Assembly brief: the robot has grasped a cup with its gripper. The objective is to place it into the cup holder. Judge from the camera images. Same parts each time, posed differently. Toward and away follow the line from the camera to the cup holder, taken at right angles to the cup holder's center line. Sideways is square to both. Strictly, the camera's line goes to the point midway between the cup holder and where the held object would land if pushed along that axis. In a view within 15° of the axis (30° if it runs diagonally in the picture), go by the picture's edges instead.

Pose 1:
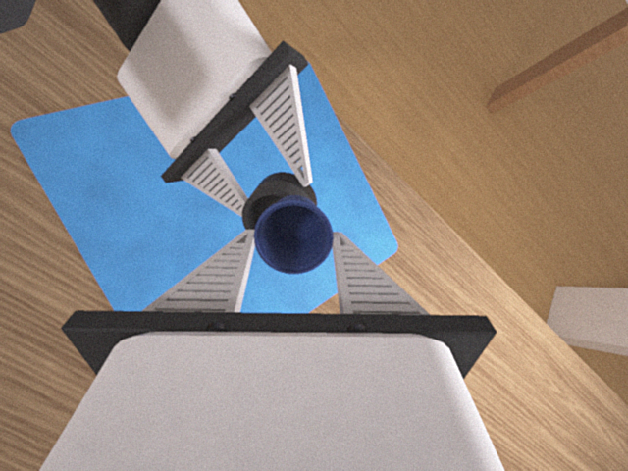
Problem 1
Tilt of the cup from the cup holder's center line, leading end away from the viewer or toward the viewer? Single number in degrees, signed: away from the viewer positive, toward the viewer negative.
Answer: 16.4
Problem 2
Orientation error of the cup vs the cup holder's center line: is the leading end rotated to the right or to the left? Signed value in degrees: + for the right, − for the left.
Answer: -4.1
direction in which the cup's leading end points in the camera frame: [-0.04, -0.36, 0.93]

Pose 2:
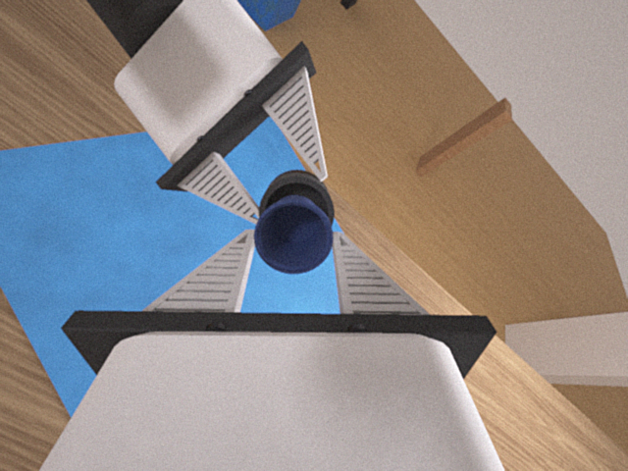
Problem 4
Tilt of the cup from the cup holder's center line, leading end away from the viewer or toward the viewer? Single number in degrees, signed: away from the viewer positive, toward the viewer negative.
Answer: 0.1
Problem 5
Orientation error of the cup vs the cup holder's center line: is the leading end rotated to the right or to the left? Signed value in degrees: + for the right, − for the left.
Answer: -0.1
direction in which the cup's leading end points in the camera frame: [-0.04, -0.35, 0.93]

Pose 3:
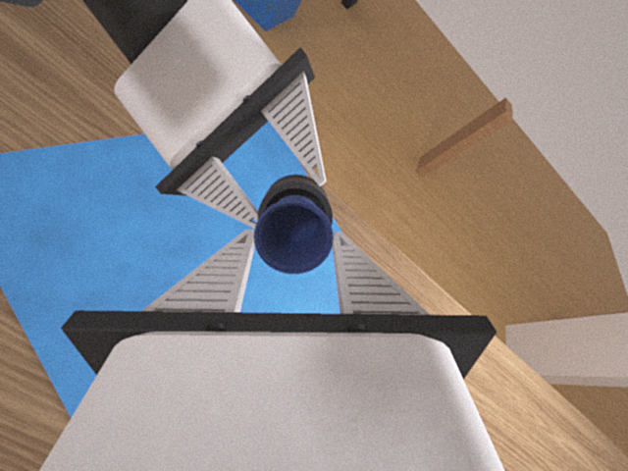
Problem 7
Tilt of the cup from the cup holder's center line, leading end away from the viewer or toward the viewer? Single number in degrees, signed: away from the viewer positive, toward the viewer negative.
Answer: 0.0
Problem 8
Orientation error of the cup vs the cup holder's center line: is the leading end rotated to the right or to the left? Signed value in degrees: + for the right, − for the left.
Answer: 0.0
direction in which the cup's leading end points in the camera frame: [-0.04, -0.36, 0.93]

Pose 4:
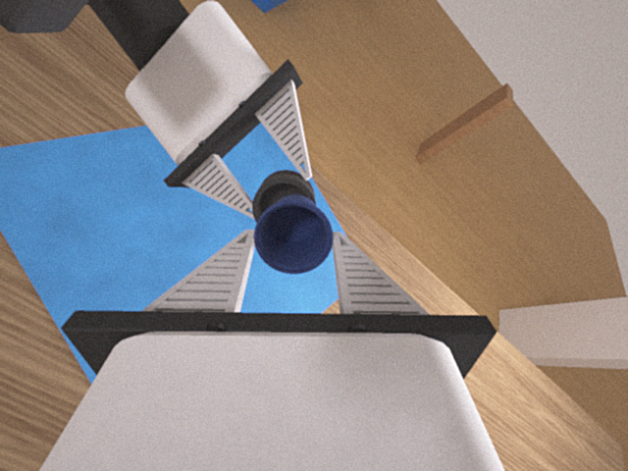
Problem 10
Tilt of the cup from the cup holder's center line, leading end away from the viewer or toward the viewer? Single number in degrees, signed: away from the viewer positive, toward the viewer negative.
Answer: 2.0
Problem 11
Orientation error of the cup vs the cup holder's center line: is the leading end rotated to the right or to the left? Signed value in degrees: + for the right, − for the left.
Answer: 0.3
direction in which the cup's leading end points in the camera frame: [-0.04, -0.37, 0.93]

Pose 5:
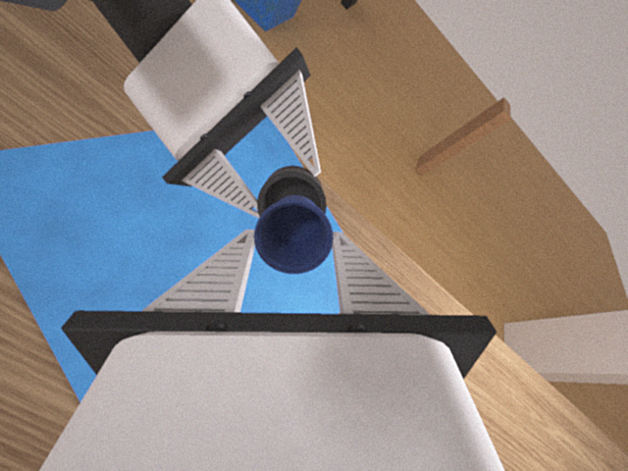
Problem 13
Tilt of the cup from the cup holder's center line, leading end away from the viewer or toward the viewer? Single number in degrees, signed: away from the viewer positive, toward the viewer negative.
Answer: 0.0
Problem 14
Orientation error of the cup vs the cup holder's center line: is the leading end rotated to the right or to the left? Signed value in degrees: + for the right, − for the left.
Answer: 0.0
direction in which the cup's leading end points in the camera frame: [-0.04, -0.36, 0.93]

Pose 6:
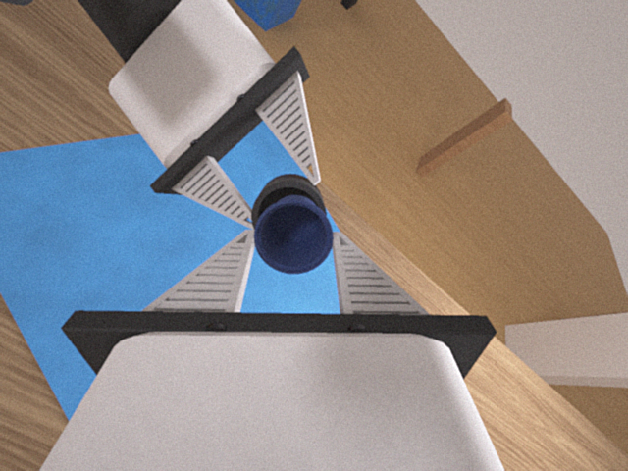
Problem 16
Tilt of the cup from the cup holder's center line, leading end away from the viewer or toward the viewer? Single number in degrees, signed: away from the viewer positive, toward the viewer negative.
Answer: 0.1
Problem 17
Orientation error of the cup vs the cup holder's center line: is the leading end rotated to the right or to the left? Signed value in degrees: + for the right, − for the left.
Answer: 0.1
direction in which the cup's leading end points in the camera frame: [-0.04, -0.35, 0.94]

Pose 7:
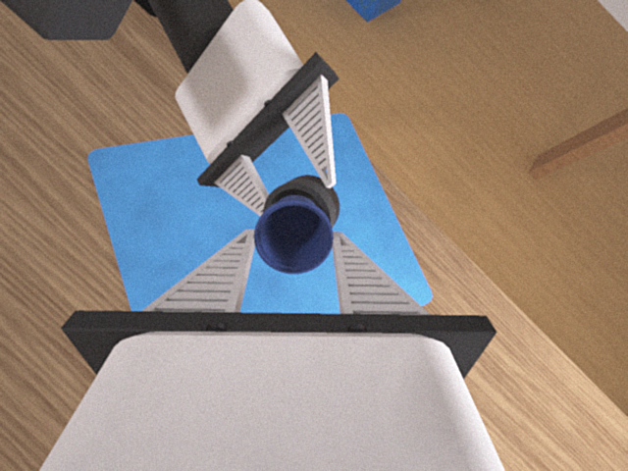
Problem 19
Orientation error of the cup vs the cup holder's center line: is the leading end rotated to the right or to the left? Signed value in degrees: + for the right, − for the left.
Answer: -18.5
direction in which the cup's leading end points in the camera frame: [-0.04, -0.36, 0.93]

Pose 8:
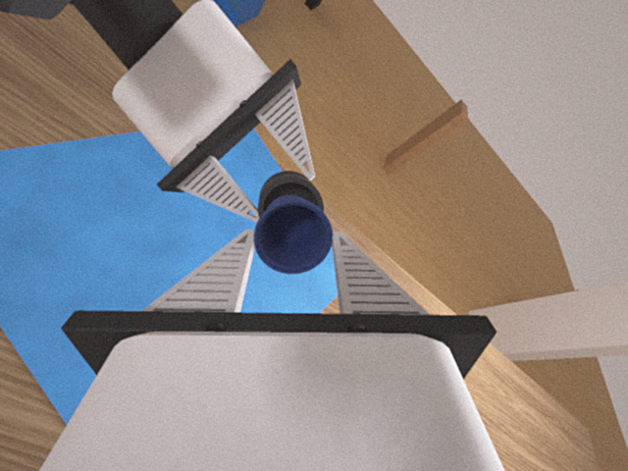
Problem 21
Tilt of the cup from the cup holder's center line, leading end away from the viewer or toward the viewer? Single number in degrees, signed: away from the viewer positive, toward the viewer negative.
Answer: 0.0
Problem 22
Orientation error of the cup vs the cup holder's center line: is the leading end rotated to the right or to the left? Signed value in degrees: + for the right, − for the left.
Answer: 0.0
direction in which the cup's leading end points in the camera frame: [-0.15, -0.35, 0.92]
